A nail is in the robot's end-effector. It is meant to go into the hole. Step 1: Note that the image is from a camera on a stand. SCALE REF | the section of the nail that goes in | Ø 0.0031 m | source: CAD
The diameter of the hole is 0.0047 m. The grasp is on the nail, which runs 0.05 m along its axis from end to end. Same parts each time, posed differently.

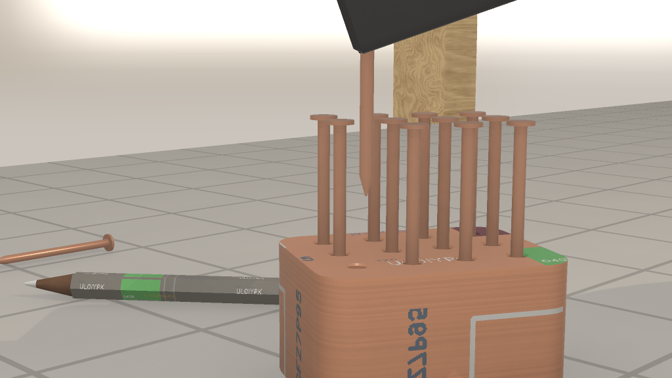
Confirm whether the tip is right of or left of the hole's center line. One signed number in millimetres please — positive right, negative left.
1.9

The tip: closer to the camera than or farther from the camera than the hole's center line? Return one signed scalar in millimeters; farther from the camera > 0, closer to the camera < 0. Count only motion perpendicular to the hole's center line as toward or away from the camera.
-1.5

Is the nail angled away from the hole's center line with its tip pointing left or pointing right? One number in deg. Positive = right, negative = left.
0

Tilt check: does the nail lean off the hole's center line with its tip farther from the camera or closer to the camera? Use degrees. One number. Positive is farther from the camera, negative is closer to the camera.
1

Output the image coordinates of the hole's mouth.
x=357, y=265

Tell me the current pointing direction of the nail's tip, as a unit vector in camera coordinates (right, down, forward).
[0.00, 0.98, 0.18]

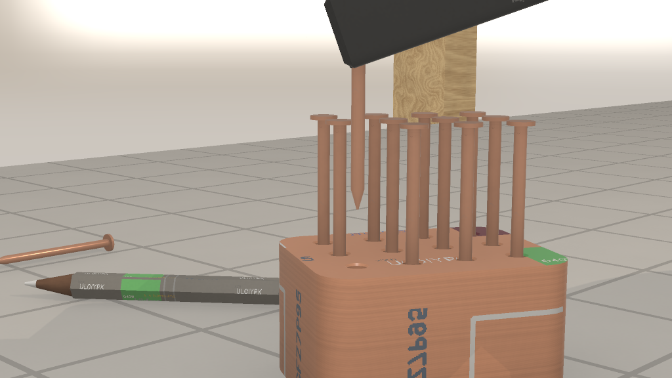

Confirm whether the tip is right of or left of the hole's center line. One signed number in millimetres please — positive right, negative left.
0.0

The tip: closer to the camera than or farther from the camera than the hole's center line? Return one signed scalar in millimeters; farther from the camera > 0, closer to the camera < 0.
0.0

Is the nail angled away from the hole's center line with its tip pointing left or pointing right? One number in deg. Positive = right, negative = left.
0

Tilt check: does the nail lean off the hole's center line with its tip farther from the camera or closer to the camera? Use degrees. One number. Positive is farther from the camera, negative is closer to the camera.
0

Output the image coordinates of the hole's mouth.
x=357, y=265

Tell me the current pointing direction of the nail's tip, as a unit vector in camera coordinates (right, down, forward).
[0.00, 0.99, 0.15]

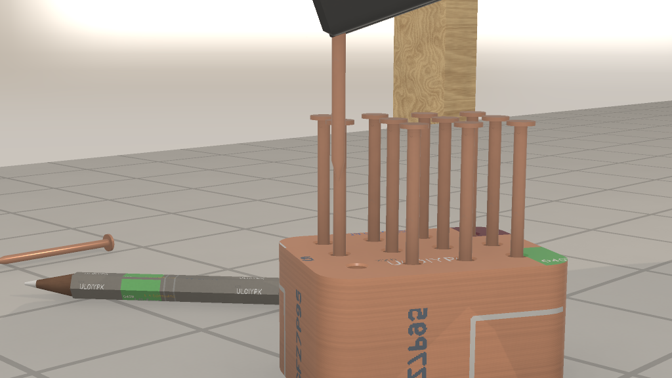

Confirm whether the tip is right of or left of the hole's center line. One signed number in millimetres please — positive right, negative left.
-4.5

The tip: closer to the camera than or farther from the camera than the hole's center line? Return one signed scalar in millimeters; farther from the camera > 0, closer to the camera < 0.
-1.2

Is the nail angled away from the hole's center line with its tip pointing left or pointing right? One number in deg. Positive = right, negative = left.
0

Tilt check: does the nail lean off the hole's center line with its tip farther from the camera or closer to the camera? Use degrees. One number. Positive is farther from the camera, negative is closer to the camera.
-1

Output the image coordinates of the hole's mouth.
x=357, y=265

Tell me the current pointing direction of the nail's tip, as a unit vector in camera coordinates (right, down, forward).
[0.00, 0.99, 0.14]

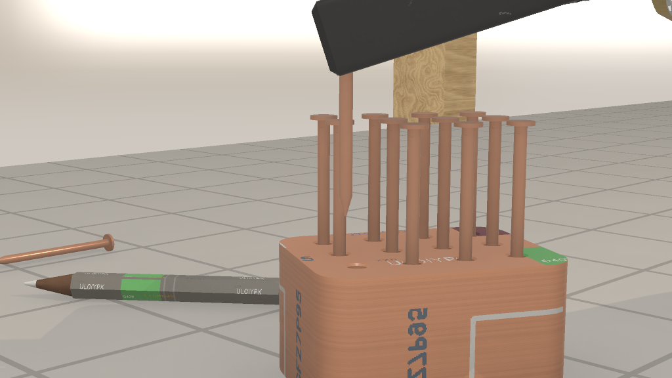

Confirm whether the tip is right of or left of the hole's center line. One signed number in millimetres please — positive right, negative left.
-2.8

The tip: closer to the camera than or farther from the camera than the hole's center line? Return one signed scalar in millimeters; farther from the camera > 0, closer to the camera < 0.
0.1

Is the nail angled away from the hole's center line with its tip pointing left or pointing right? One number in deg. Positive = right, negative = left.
0

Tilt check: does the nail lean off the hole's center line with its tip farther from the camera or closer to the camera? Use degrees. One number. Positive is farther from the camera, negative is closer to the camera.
0

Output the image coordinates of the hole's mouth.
x=357, y=265

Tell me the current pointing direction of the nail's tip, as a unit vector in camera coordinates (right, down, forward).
[0.00, 0.99, 0.15]

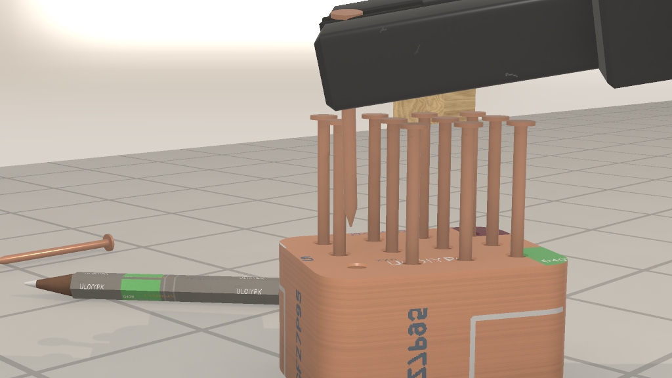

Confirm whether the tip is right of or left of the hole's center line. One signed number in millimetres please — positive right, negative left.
-1.5

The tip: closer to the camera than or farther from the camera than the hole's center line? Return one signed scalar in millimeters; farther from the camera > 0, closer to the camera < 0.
0.6

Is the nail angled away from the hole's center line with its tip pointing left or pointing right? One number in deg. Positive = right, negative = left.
1

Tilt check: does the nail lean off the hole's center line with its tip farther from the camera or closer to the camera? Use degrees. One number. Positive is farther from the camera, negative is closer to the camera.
12

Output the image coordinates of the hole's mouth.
x=357, y=265

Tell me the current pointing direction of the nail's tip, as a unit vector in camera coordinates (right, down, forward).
[0.02, 0.93, 0.35]

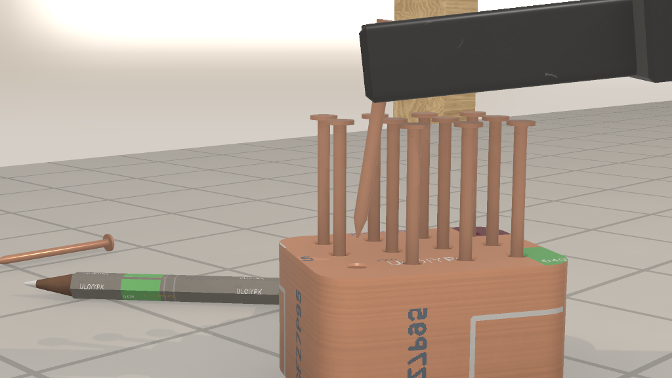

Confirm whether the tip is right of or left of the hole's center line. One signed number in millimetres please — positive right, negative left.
0.0

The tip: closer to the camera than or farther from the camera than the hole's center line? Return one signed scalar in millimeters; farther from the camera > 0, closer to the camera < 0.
-1.2

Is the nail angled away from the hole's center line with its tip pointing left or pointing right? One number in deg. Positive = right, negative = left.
-9

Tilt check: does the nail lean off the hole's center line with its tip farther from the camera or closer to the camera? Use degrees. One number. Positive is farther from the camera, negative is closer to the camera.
3

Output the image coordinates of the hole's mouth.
x=357, y=265

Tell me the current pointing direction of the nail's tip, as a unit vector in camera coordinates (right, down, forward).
[-0.15, 0.97, 0.21]

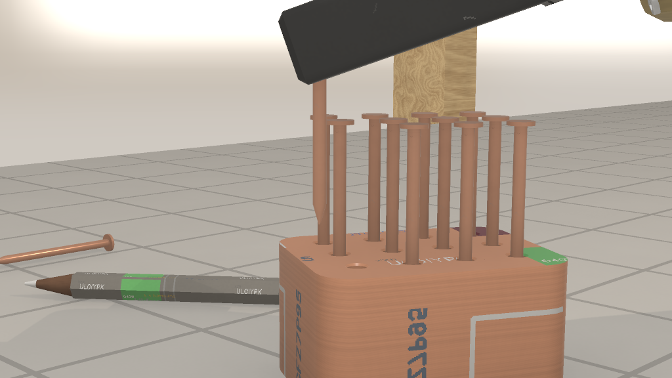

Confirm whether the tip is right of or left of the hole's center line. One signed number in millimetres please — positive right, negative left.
-8.8

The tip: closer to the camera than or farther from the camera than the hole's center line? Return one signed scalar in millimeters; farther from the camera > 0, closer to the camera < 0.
0.4

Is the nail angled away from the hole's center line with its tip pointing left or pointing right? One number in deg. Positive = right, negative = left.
0

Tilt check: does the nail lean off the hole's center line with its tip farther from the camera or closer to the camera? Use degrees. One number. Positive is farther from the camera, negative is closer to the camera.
0

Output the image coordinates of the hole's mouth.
x=357, y=265

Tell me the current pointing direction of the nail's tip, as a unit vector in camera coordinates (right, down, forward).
[0.00, 0.99, 0.15]

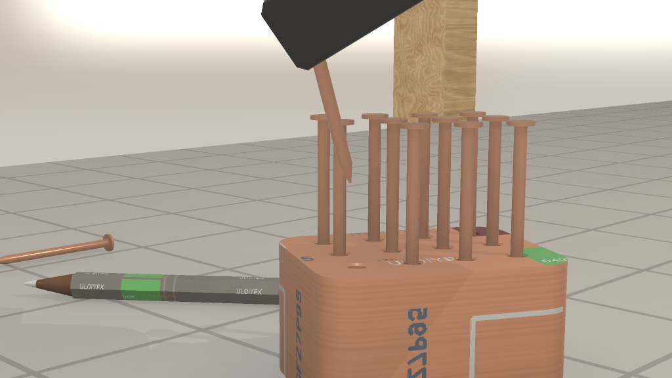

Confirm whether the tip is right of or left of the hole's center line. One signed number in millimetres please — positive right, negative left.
-1.7

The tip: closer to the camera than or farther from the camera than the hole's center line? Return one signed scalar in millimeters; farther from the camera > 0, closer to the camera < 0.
0.2

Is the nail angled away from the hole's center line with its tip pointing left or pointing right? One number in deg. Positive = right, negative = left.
14

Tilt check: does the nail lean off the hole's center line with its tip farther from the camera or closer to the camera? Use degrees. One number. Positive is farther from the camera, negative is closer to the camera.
15

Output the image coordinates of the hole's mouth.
x=357, y=265

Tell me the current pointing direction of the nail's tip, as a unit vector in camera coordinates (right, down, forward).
[0.24, 0.89, 0.40]
